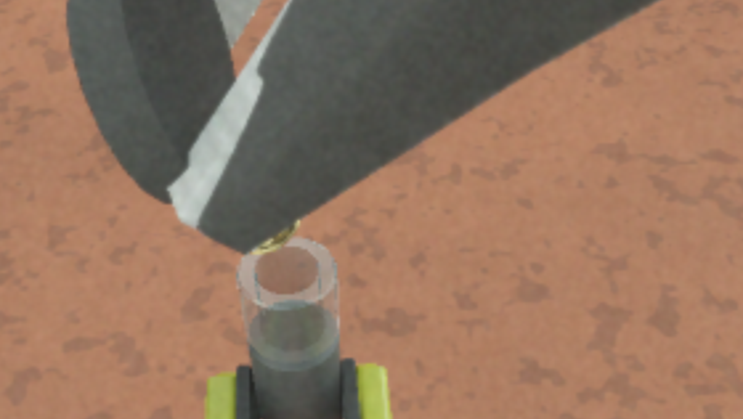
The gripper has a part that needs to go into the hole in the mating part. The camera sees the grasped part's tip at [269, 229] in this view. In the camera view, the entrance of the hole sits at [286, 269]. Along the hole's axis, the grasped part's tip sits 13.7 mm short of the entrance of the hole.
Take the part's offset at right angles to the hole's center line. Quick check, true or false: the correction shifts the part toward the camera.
False
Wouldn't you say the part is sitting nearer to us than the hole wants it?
Yes
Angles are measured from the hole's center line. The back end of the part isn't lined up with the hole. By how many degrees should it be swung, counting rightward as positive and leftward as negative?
+18°
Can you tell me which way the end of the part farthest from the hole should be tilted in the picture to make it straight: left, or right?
Right
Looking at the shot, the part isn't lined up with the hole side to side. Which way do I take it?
Right
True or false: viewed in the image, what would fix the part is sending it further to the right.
True
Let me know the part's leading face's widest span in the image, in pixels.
69 px
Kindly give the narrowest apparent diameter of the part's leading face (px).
45 px
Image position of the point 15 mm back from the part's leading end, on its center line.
[209, 128]
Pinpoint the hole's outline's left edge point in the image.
[253, 273]
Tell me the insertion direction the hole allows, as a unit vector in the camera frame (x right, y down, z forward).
[0.02, 0.66, 0.75]
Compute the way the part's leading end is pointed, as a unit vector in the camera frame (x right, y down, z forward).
[0.33, 0.59, 0.73]
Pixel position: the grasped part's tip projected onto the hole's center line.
[278, 189]
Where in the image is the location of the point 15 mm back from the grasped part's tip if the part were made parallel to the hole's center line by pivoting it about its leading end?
[255, 118]
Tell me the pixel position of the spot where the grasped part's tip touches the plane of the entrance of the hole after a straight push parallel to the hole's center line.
[278, 308]
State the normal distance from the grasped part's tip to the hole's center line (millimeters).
6.6 mm
